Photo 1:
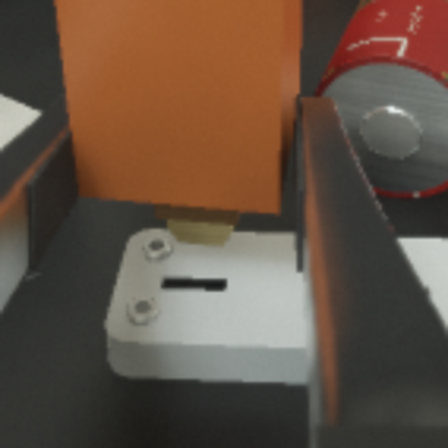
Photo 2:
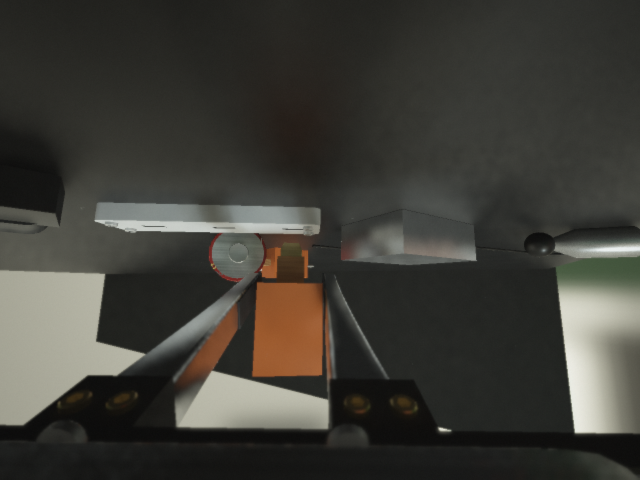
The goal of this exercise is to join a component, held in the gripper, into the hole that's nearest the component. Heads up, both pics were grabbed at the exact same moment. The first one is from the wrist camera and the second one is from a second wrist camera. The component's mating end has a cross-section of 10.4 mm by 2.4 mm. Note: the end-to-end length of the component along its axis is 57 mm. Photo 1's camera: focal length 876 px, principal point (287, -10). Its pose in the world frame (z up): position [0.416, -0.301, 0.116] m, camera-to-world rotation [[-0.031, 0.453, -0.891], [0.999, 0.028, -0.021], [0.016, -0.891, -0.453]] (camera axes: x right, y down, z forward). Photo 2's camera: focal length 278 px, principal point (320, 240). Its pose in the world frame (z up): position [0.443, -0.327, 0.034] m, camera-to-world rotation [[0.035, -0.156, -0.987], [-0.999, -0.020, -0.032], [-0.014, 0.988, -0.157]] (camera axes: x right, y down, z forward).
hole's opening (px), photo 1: (194, 284)
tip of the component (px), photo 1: (201, 241)
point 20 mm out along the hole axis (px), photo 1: (190, 188)
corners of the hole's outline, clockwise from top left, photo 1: (163, 277), (227, 279), (226, 291), (160, 289)
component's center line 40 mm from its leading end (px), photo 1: (193, 30)
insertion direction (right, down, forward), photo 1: [-0.02, 0.89, 0.45]
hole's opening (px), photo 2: (293, 229)
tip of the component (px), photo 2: (291, 243)
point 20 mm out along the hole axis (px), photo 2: (292, 270)
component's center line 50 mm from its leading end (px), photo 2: (288, 349)
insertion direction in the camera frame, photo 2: [0.01, -0.99, 0.16]
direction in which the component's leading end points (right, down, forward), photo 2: [0.01, -0.99, 0.16]
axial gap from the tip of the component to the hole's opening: 0.006 m
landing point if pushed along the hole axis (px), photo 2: (291, 230)
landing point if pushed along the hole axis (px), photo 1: (202, 269)
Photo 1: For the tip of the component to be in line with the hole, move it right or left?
left
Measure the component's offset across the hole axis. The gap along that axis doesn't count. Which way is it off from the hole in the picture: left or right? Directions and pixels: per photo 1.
Right
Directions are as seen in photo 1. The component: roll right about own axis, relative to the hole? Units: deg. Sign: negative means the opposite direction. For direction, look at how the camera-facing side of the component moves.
-5
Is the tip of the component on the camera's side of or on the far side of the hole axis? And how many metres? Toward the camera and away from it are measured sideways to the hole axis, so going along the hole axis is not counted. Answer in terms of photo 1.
far side, 0.003 m
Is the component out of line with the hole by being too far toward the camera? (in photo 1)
No
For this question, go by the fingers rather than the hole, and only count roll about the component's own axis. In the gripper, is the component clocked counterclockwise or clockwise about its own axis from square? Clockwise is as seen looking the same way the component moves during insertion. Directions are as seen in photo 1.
clockwise
